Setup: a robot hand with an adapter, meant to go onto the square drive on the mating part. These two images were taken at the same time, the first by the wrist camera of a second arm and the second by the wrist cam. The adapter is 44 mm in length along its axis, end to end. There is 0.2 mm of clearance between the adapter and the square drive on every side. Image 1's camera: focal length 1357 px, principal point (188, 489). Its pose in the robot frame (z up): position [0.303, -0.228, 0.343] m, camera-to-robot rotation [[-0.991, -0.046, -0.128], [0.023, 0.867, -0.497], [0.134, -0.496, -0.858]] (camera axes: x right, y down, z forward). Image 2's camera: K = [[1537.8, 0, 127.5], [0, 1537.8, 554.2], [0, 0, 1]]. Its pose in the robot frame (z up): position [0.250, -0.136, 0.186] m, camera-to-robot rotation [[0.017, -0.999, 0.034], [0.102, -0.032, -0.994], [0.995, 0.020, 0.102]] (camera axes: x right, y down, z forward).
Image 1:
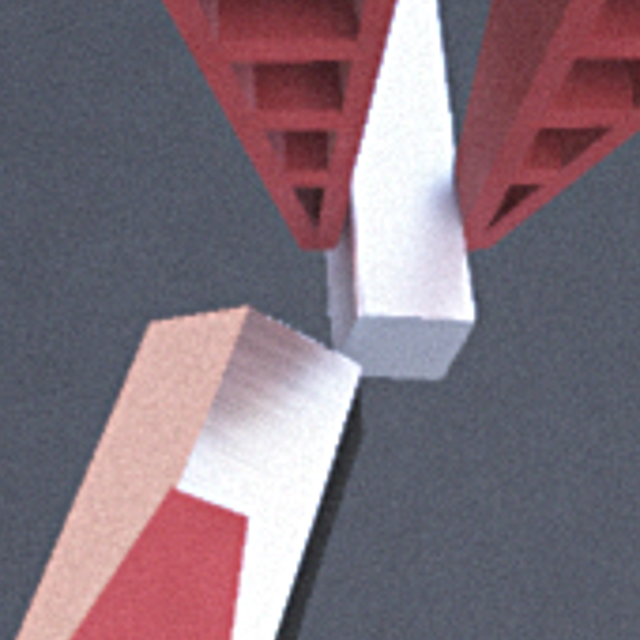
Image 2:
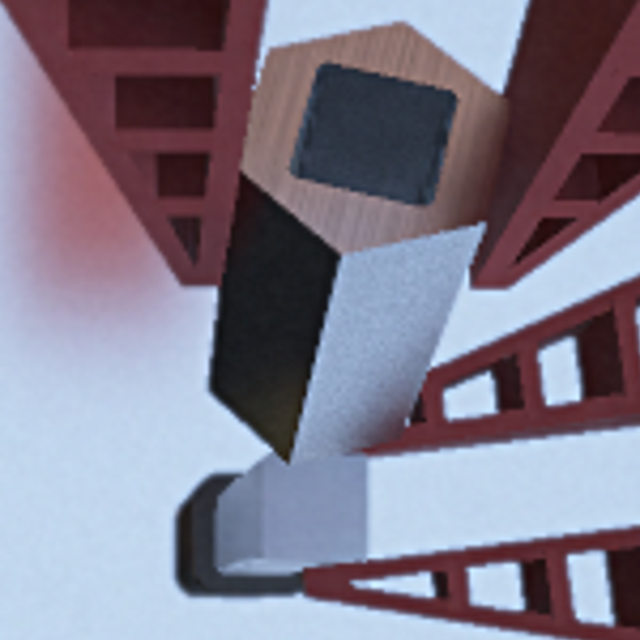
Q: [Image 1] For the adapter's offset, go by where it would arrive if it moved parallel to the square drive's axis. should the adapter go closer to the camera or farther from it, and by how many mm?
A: farther from the camera, 3.4 mm
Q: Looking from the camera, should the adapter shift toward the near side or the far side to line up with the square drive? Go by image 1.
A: Far side
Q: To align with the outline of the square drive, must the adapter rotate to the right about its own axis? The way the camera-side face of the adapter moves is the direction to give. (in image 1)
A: No
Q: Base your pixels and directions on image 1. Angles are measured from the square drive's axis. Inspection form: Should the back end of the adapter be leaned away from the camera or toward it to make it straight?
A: The back end should be leaned 4° away from the camera.
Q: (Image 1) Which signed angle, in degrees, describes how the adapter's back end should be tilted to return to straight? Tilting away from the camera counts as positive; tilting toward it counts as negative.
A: +4°
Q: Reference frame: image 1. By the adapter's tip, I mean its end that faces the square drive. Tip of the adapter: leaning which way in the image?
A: Right
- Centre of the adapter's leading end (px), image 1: (259, 377)
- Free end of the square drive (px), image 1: (402, 348)
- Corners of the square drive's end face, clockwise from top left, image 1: (359, 313), (476, 320), (441, 380), (332, 374)
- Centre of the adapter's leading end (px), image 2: (315, 367)
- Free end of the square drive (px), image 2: (315, 507)
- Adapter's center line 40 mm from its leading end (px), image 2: (368, 157)
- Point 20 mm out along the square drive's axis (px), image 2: (342, 494)
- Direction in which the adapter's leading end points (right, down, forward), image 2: [-0.01, 0.37, 0.93]
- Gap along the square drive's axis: 0.43 cm
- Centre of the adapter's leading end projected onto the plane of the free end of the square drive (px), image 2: (310, 373)
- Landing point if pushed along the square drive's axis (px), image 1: (258, 343)
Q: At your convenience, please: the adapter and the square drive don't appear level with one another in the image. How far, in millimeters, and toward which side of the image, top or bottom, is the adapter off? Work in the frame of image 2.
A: Toward the top, 15.9 mm
